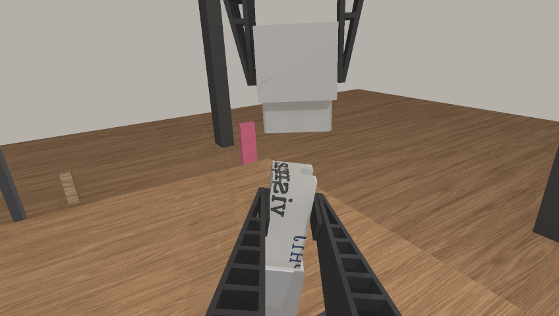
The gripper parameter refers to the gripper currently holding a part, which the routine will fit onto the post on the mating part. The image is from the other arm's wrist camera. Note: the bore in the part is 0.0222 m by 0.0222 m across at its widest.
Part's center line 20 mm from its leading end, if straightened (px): (304, 81)
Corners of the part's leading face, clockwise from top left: (268, 118), (325, 116), (332, 131), (263, 133)
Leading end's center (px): (297, 124)

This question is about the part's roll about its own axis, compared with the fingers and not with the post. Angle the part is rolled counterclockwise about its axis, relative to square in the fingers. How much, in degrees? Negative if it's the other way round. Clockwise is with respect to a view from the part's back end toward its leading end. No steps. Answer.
3.5

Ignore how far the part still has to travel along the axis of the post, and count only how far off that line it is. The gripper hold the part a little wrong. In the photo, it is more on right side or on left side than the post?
Left side

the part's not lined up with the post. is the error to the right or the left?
to the left
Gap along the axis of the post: 22.6 mm
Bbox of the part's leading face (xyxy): [263, 116, 332, 133]
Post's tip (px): (293, 170)
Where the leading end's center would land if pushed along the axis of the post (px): (290, 168)

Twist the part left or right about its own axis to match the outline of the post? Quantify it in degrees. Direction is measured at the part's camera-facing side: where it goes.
3.9° right

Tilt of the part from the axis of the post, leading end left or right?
Right

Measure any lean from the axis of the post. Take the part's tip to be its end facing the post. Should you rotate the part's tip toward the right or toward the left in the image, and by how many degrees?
Toward the left, 10.4°
